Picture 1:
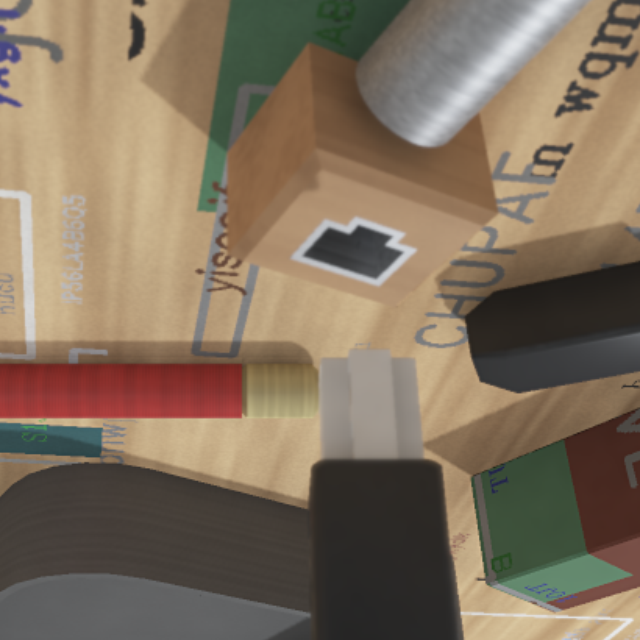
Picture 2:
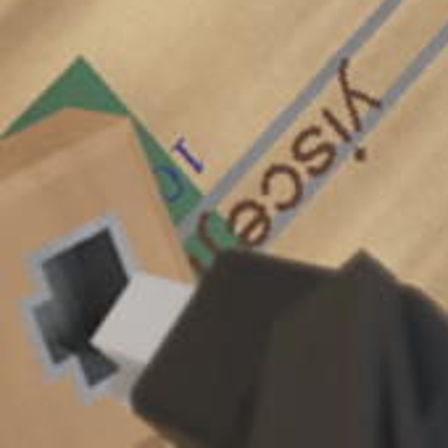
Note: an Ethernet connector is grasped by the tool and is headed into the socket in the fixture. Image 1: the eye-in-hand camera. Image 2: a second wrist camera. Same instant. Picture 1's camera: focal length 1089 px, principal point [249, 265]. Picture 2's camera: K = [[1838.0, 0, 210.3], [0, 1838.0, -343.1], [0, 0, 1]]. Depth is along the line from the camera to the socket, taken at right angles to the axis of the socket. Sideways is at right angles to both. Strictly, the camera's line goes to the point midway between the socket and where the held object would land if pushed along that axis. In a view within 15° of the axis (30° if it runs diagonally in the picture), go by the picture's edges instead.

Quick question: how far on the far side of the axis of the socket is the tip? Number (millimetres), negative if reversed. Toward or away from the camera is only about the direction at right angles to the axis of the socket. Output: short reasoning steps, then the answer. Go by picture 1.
Picture 1: tip at [366, 369], socket at [353, 253]
Picture 2: tip at [165, 348], socket at [98, 306]
Let g be the gap along the axis, d the offset away from picture 1's camera, and s the offset to the right in picture 1
s ≈ 0.3 mm
In picture 1 it looks 14.6 mm out along the axis: 0.8 g + 0.6 d = 14.6
In picture 2 it looks 0.8 mm across the axis (down is positive): -0.99 d - 0.11 s = 0.8
Solving: g = 18.9 mm, d = -0.8 mm
So: -0.8
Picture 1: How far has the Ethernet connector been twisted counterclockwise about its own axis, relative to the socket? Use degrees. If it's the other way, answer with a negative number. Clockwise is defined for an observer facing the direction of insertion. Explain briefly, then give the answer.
Across its tip, its midline runs from [319, 369] to [412, 369]
Matched to the socket, that would run from [326, 358] to [404, 380]
So it's rolled about 28° counterclockwise
So: 28
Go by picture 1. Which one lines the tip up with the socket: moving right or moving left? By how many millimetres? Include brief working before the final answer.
Tip at [366, 369], socket at [353, 253]
Gap along the axis ≈ 19.0 mm
Pushed straight in, it lands at [355, 249]
Its miss has a component of 2.5 px right
Scale that way ≈ 7.38 px/mm
Offset = 2.5 / 7.38 = 0.3 mm
So: Left, 0.3 mm
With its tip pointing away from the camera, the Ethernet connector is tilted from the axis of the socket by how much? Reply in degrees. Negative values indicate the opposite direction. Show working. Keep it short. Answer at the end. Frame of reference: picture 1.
Tip at [366, 369]
30 mm back along its center line: [379, 609]
If it were straight, that would be at [387, 606]
The difference has a component of 3.9 px farther from the camera
At about 3.15 px/mm, that's 3.9 / 3.15 = 1.2 mm
Its tail end leans asin(1.2 / 30) = 2° that way, so its tip points closer to the camera
So: -2
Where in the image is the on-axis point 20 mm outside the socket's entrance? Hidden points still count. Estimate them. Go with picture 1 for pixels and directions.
[364, 380]
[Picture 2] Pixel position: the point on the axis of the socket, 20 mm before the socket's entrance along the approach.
[177, 342]
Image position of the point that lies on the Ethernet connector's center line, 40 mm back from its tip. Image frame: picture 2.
[419, 440]
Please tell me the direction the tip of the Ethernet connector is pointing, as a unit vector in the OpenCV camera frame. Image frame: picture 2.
[-0.42, 0.19, 0.89]
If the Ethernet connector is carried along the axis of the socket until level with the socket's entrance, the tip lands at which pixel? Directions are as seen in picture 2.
[91, 313]
